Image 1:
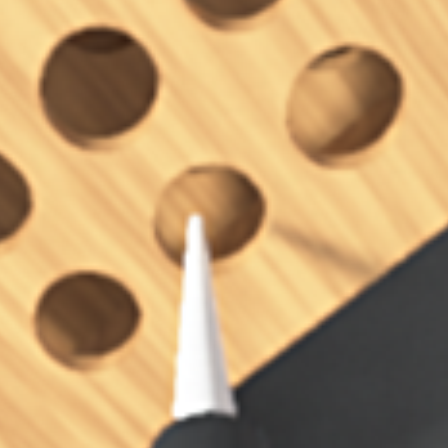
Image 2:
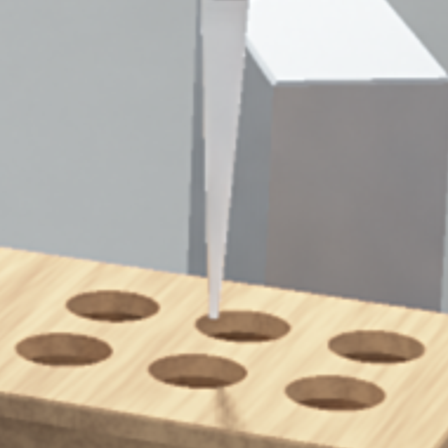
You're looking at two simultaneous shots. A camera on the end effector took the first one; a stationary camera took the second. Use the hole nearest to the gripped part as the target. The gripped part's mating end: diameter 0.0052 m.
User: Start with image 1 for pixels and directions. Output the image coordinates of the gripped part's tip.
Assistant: [196, 221]
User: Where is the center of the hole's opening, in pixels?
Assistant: [210, 221]
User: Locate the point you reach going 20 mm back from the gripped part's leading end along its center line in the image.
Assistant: [201, 342]
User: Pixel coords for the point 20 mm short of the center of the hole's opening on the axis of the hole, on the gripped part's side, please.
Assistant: [220, 340]
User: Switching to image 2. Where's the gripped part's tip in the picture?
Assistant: [213, 316]
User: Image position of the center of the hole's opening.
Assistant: [197, 371]
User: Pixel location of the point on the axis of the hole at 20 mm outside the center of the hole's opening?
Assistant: [203, 194]
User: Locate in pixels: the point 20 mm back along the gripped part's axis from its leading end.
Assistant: [220, 138]
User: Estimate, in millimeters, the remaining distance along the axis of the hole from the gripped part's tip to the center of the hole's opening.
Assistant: 5.3 mm
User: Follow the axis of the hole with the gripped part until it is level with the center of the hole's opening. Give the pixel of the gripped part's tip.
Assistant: [211, 362]
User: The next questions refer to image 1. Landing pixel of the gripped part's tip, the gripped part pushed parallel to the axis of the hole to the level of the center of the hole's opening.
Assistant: [194, 192]
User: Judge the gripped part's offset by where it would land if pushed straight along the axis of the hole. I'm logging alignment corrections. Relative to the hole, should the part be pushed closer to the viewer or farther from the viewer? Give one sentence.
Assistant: It should be pushed farther from the viewer.
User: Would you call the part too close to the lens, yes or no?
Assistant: Yes
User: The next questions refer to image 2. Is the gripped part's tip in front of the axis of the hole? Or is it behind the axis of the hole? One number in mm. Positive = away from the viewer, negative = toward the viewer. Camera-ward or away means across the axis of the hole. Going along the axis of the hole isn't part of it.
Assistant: 2.8
